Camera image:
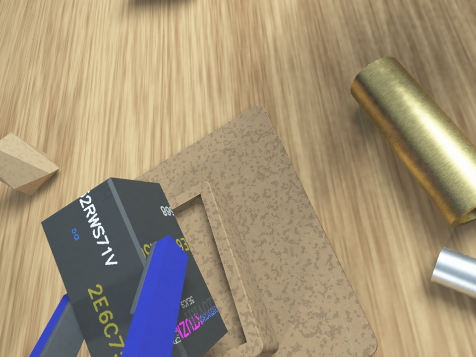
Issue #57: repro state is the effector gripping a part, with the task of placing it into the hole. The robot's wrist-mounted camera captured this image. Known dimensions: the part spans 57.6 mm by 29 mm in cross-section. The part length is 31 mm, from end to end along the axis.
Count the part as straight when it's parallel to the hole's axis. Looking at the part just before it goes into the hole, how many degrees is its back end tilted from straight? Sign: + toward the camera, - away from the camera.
+11°

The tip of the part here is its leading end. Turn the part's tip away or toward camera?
toward

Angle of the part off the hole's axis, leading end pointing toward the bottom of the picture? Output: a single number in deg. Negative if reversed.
-15

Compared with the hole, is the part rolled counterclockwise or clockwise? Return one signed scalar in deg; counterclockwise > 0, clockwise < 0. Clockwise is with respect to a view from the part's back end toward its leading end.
1

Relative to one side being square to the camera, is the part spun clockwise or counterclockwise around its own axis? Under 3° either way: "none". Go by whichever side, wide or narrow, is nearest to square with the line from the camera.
counterclockwise
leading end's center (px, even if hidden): (161, 271)
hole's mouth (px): (185, 277)
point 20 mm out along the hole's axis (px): (155, 270)
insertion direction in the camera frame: [0.43, 0.35, 0.83]
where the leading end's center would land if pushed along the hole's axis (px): (185, 277)
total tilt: 19°
